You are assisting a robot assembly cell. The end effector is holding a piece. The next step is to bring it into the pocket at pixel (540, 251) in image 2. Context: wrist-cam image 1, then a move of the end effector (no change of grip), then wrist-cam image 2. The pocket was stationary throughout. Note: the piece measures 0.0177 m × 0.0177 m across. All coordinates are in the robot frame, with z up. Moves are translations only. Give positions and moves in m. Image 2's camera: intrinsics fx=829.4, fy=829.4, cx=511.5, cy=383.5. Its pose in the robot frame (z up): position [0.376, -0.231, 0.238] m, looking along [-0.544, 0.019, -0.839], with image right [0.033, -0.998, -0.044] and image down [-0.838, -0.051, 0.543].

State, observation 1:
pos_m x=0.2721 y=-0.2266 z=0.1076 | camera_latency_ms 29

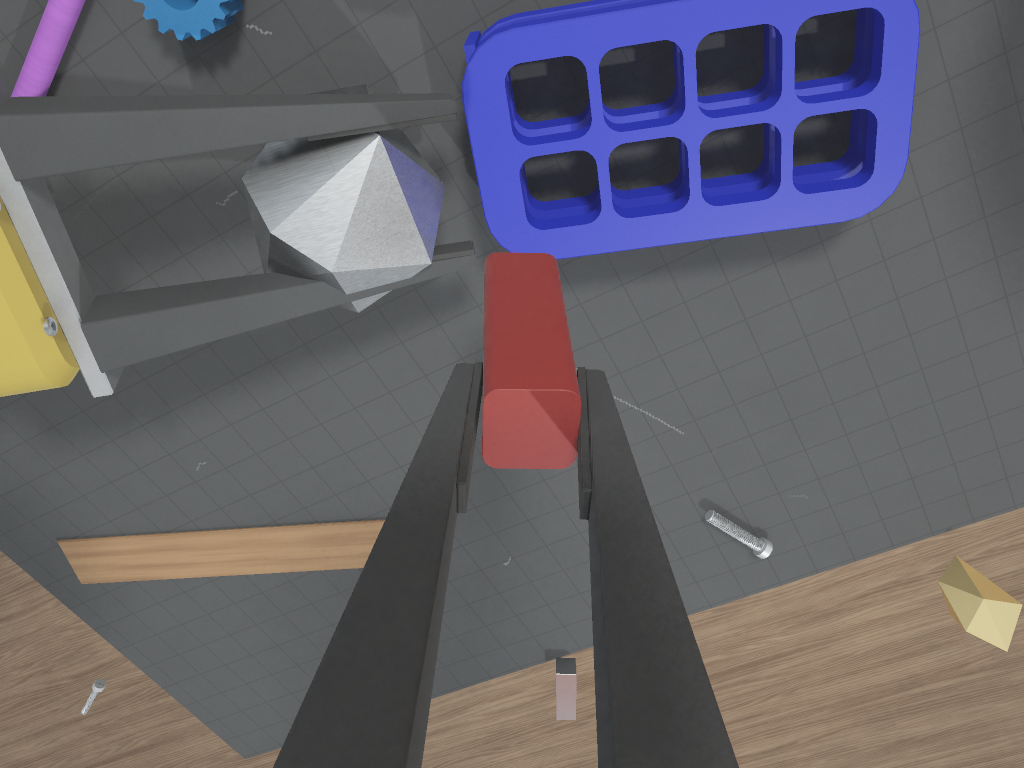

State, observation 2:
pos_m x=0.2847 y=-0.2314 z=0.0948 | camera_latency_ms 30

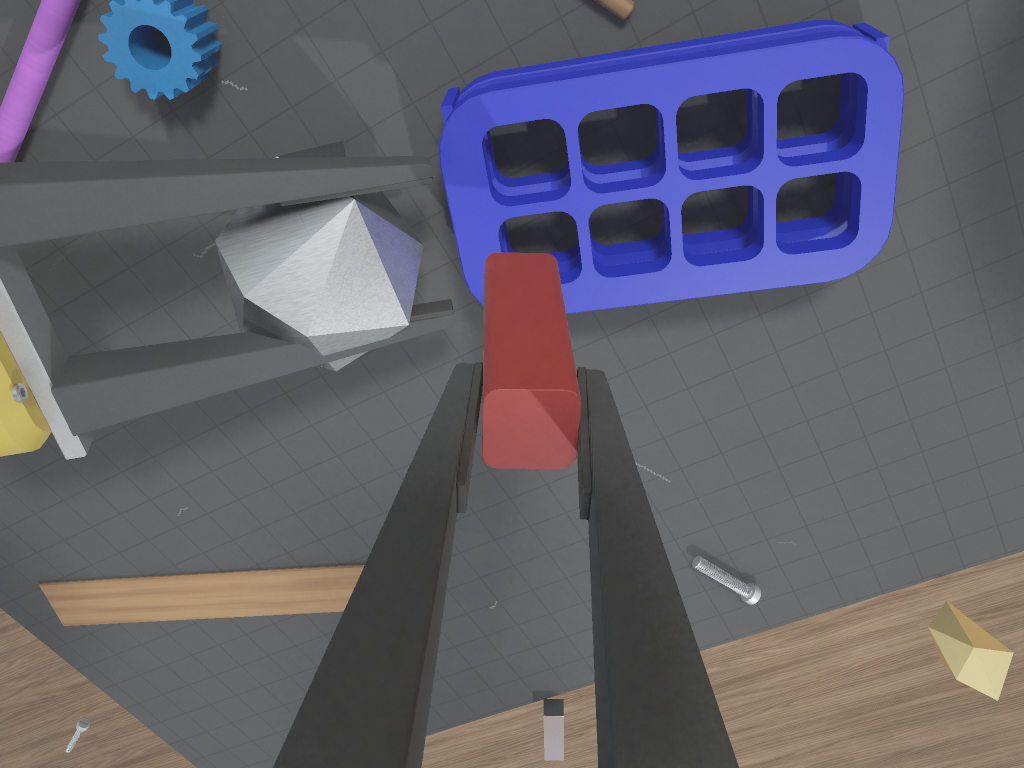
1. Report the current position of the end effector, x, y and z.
x=0.2847 y=-0.2314 z=0.0948

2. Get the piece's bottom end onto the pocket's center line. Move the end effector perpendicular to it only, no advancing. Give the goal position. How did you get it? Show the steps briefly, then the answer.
Now at x=0.2847 y=-0.2314 z=0.0948
Move by x=-0.0024 y=-0.0047 z=0.0000
x: 0.2847 - 0.0024 = 0.2823
y: -0.2314 - 0.0047 = -0.2361
z: 0.0948 + 0.0000 = 0.0948
Answer: x=0.2823 y=-0.2361 z=0.0948

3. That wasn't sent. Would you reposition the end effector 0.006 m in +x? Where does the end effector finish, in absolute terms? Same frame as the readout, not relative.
x=0.2907 y=-0.2314 z=0.0948
